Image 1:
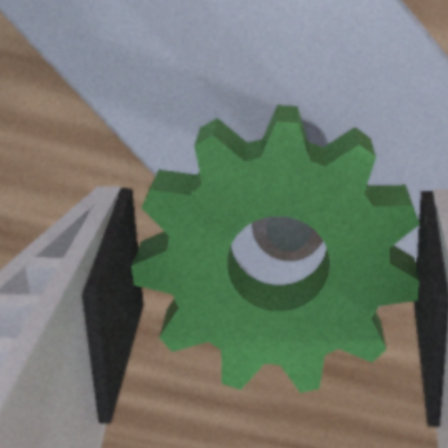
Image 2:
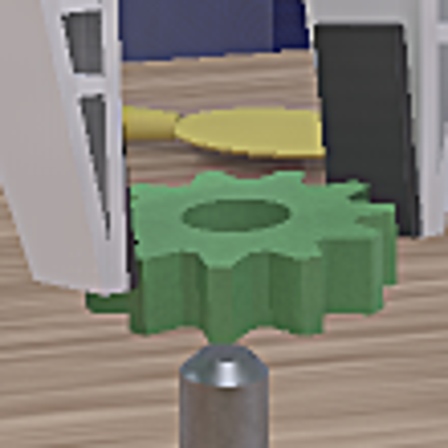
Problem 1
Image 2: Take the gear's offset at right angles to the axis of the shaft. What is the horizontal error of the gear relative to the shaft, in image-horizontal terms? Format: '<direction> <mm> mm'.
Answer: right 1 mm
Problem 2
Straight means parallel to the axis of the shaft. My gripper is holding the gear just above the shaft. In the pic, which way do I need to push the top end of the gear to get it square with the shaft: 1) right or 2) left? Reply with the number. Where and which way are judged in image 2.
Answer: 1
